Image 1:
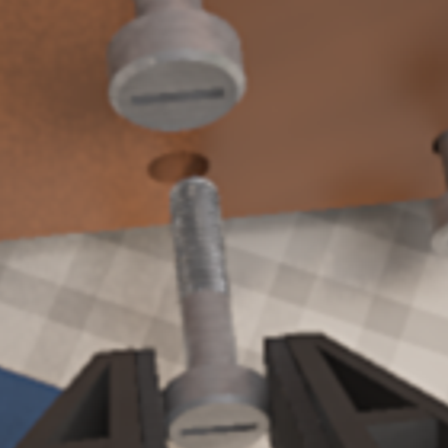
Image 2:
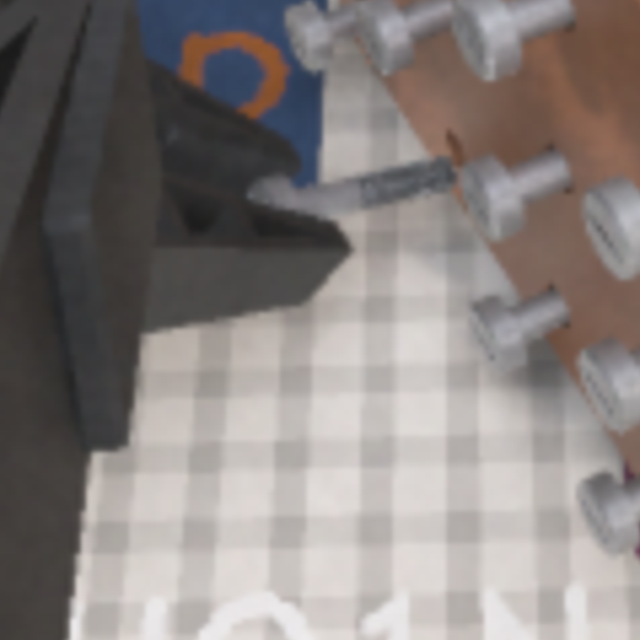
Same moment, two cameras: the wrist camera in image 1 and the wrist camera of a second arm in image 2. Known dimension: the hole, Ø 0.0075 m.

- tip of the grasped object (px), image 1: (193, 194)
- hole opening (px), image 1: (178, 168)
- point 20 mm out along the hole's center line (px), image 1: (195, 327)
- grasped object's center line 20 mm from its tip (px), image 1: (208, 331)
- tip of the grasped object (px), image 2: (448, 172)
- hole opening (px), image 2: (456, 151)
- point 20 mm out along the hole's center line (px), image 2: (342, 199)
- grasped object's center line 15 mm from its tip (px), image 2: (364, 192)
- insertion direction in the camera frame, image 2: [0.88, -0.36, 0.30]
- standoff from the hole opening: 2.3 mm
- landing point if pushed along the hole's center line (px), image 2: (461, 166)
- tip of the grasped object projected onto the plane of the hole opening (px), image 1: (191, 177)
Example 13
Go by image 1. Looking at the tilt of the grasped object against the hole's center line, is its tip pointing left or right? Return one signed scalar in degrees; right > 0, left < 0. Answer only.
0.3
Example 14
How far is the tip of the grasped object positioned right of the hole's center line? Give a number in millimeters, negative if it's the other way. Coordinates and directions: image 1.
1.4
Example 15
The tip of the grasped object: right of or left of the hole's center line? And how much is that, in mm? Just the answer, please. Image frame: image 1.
1.4 mm right
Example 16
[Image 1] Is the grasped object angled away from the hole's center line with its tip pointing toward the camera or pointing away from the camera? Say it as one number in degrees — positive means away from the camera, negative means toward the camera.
14.3
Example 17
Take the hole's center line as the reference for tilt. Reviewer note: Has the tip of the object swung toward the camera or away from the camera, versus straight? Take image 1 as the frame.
The tip has swung 14.3° away from the camera.
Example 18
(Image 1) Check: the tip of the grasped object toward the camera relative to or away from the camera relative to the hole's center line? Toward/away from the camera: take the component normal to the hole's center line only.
away
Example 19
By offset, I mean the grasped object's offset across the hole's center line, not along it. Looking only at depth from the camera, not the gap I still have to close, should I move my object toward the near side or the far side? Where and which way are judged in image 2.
Toward the near side.
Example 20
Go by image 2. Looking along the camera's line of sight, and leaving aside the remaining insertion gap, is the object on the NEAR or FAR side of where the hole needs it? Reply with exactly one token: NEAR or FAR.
FAR
